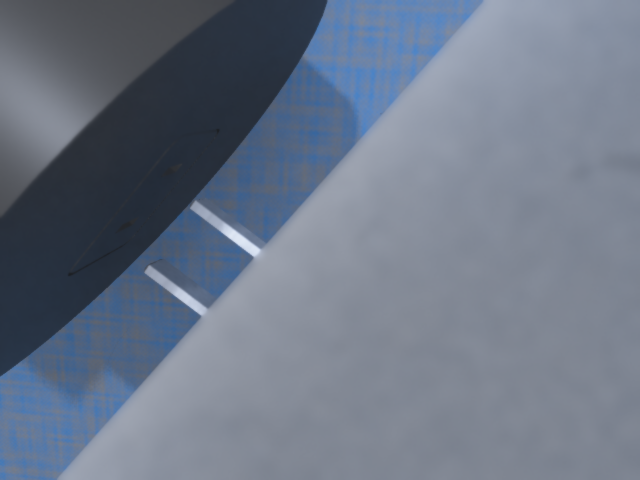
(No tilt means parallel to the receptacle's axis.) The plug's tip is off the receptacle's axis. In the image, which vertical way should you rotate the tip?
Up
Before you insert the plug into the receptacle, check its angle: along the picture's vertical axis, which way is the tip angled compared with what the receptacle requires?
Down
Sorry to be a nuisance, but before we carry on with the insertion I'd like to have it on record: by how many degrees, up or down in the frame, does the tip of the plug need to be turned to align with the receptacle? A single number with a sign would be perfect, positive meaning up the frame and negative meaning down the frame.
+4°
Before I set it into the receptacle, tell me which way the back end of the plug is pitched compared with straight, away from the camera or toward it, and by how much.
Toward the camera by 5°
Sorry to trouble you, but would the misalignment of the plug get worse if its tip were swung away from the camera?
Yes
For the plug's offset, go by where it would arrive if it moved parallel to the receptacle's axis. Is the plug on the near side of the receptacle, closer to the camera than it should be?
Yes
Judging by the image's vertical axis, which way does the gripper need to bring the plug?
Up
